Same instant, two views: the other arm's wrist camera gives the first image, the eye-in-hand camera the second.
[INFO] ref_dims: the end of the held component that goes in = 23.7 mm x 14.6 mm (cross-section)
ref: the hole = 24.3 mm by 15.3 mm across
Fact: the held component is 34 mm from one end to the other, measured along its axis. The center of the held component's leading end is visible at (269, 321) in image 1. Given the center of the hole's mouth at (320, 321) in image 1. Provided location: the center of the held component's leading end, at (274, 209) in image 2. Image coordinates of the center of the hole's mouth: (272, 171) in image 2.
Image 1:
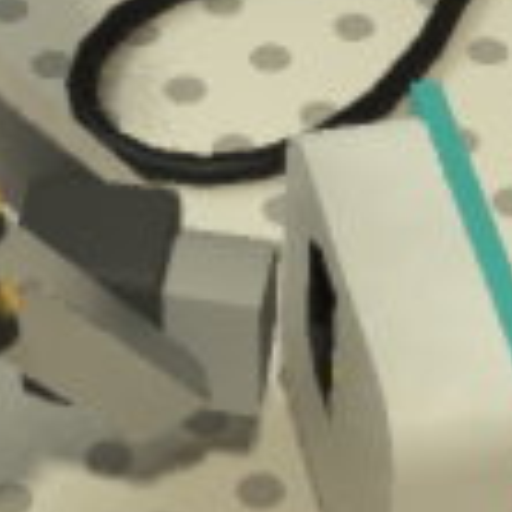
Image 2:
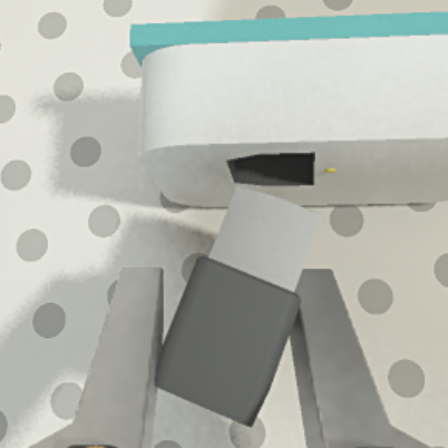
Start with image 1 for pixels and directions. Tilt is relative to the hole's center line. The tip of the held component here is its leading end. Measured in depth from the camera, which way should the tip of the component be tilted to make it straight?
Away from the camera
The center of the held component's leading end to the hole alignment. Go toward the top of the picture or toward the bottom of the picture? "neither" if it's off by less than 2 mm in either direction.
neither
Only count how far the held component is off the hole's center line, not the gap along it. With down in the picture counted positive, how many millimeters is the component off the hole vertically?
-0.9 mm
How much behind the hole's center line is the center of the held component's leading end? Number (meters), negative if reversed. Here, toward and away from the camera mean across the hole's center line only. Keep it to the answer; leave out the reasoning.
-0.0014
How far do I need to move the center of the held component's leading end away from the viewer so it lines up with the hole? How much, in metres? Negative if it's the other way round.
+0.0014
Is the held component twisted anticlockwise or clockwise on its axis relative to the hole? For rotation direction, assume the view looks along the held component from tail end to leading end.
clockwise
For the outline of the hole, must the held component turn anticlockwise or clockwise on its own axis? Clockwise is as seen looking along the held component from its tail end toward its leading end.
anticlockwise
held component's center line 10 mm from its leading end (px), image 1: (197, 312)
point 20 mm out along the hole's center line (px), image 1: (179, 342)
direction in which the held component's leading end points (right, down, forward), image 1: [0.99, 0.15, -0.07]
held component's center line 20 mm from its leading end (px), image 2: (233, 319)
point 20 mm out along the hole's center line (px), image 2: (274, 284)
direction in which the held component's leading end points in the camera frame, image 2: [0.37, -0.88, 0.30]
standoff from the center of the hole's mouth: 0.0074 m
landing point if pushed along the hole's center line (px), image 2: (273, 168)
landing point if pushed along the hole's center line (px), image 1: (321, 314)
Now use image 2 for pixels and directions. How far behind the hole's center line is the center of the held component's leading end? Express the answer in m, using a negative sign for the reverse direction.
-0.0016
